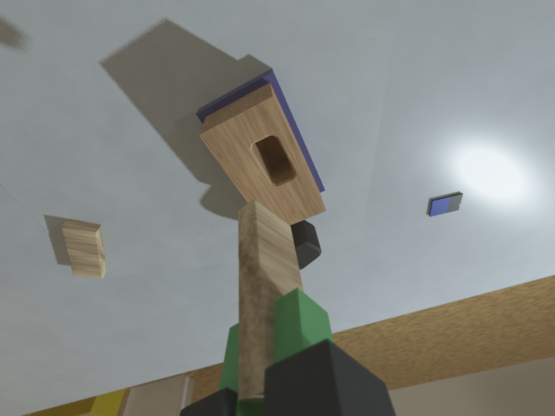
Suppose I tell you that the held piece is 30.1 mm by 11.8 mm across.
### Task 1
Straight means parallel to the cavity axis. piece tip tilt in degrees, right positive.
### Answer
-2
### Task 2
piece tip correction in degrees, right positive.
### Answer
2
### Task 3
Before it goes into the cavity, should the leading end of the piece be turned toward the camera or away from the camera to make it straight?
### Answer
away
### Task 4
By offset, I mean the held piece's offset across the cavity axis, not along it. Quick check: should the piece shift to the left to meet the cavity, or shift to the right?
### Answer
It should shift to the right.
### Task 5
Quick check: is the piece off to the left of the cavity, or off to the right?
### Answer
It's off to the left.
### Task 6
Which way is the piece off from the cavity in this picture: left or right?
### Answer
left
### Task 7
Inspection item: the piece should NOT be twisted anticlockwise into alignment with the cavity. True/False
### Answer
True
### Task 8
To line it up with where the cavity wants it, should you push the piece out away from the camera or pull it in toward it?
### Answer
Pull in
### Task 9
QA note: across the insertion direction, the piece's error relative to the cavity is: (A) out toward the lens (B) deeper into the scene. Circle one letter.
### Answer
B
